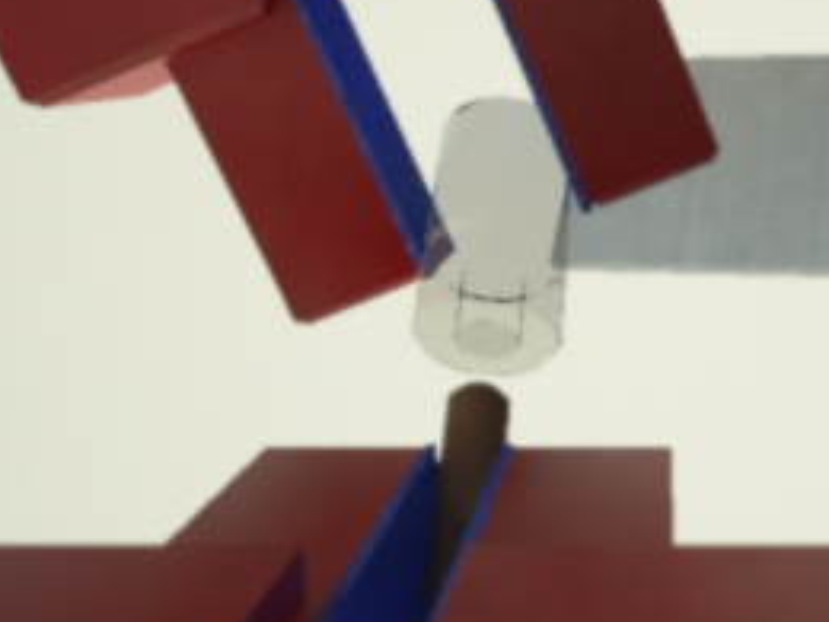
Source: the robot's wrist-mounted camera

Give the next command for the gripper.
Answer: It's lined up and straight, so push it straight in.
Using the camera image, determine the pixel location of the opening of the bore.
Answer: (487, 340)
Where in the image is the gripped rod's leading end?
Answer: (480, 391)
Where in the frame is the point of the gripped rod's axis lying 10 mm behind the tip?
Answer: (468, 503)
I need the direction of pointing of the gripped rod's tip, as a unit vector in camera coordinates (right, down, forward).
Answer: [0.00, -0.82, 0.57]
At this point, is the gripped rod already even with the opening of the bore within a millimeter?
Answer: no
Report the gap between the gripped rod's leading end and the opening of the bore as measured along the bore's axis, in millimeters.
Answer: 5.0 mm
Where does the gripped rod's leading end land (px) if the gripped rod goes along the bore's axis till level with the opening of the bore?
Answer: (485, 340)
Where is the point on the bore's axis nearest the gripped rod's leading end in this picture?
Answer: (481, 391)
